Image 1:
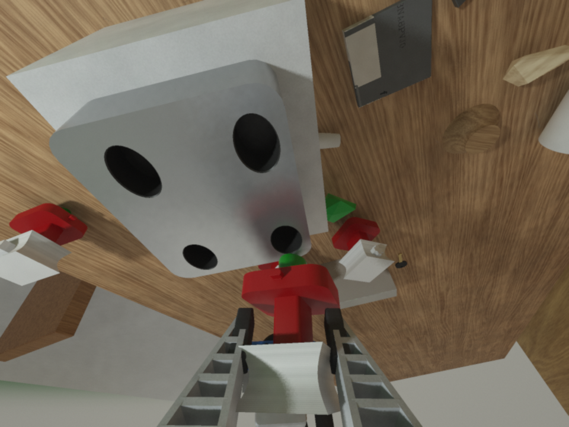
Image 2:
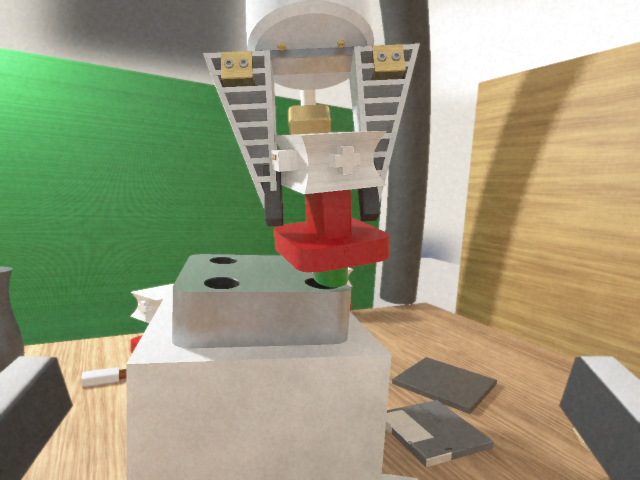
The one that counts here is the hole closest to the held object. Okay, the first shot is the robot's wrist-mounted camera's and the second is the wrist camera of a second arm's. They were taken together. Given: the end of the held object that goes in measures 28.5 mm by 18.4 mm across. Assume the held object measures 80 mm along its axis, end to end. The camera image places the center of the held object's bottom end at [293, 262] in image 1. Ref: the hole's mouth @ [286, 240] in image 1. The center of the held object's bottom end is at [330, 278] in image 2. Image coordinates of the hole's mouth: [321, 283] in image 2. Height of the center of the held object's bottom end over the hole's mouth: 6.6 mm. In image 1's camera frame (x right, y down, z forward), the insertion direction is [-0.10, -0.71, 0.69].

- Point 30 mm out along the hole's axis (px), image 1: [292, 281]
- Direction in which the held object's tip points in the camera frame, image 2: [0.05, 0.96, 0.26]
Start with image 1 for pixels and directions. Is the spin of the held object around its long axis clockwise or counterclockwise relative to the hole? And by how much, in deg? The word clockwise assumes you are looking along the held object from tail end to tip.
Counterclockwise, 8°
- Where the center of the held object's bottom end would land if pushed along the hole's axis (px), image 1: [292, 254]
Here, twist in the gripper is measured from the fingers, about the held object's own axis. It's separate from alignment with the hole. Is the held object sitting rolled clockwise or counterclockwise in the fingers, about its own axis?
Counterclockwise
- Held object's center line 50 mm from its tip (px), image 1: [294, 343]
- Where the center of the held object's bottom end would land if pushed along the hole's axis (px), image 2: [329, 290]
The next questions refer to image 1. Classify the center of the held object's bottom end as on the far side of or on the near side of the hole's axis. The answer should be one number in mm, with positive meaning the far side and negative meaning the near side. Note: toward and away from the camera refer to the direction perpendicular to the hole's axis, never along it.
16.4
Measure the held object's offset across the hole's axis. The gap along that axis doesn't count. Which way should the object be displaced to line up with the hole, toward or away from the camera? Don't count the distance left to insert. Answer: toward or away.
toward
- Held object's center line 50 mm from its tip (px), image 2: [326, 191]
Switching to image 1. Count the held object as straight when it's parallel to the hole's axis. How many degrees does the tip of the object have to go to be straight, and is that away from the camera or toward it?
8°, away from the camera
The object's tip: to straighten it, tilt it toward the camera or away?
Away, by 8°.
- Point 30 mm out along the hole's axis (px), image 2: [324, 234]
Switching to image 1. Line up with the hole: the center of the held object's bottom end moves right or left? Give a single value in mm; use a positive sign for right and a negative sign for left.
-2.5
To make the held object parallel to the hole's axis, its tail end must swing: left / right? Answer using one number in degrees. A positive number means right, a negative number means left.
7
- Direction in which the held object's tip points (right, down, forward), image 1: [0.01, -0.81, 0.59]
